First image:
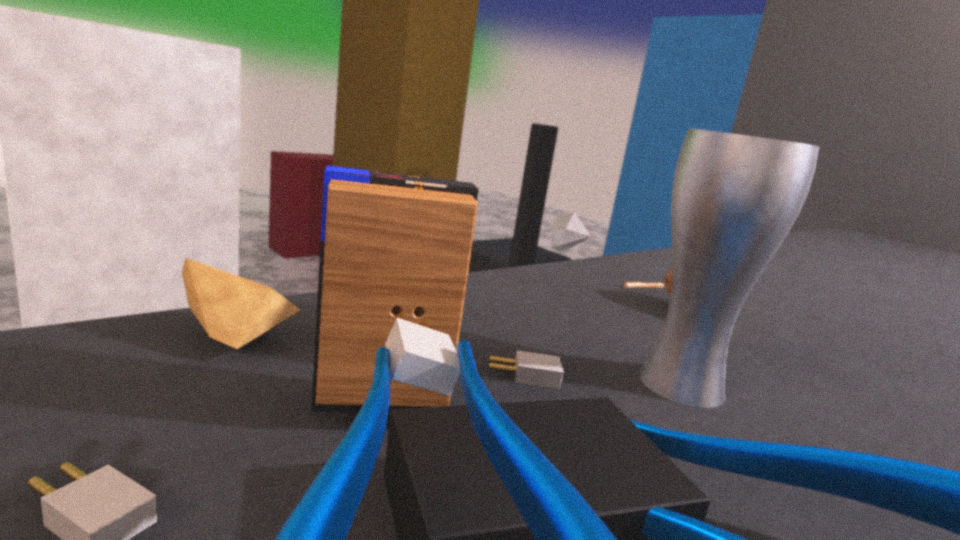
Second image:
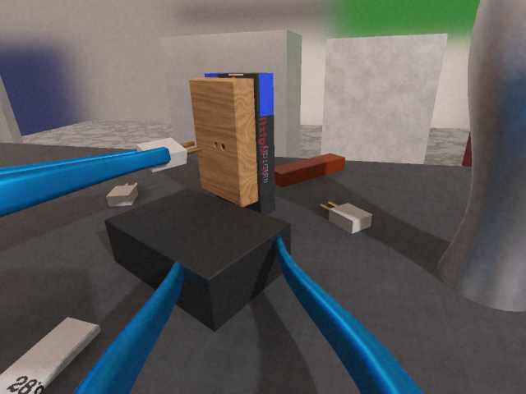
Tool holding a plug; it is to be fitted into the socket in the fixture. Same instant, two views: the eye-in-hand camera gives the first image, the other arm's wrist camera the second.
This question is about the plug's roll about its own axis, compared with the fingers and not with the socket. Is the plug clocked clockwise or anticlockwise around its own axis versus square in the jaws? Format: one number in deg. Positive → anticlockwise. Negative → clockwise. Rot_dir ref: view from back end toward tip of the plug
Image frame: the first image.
-27.0
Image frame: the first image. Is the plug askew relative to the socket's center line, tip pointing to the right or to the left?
Left
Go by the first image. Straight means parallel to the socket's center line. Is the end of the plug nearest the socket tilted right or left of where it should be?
left
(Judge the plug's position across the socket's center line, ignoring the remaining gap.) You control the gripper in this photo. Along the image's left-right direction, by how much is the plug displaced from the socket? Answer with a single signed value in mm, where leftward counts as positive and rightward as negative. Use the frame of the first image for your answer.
-0.8 mm
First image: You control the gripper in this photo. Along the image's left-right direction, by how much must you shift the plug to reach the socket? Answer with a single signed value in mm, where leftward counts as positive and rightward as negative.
+0.8 mm
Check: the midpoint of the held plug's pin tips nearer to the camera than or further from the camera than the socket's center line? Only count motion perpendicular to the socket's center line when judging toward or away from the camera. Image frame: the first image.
Nearer
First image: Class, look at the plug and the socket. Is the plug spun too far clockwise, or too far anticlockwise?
clockwise
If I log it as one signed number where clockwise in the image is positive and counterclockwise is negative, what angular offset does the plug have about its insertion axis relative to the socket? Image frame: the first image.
17.3°
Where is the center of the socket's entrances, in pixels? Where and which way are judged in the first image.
(407, 312)
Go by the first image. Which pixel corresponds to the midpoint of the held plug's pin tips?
(411, 321)
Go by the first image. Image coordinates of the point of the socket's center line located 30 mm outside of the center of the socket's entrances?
(413, 349)
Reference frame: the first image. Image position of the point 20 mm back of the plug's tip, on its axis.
(420, 348)
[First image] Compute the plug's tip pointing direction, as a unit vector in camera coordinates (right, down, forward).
[-0.24, -0.30, 0.92]
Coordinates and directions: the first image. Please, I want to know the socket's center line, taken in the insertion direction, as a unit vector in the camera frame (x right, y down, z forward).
[-0.18, -0.31, 0.93]
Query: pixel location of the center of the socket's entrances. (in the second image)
(219, 146)
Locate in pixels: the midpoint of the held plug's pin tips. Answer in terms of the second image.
(197, 146)
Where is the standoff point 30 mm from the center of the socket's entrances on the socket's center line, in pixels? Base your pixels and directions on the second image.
(178, 155)
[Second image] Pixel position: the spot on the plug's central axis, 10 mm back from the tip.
(183, 149)
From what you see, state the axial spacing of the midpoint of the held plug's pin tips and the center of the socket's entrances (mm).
16.6
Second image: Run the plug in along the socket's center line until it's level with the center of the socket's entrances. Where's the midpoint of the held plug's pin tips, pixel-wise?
(218, 141)
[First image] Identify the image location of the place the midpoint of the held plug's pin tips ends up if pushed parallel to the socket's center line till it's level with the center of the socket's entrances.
(408, 303)
